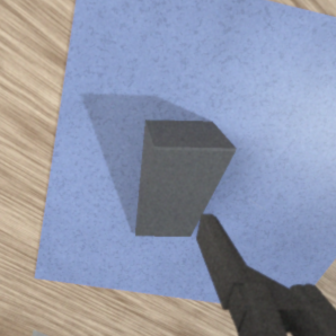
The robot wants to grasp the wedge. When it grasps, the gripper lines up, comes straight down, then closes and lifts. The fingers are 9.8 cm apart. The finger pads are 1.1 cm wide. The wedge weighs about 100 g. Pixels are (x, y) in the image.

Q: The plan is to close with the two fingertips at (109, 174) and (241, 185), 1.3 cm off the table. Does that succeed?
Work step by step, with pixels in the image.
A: Way in: clear.
The fingers overlap it by 1.5 cm from their tips.
Width at the pads: 4.8 cm
Once gripped, the pads press on it about 5° from head-on.
Weight: about 100 g
Center of mass: (176, 176), 0.3 cm horizontally from the middle of where it's gripped
The pads can hold that.
Answer: Yes.
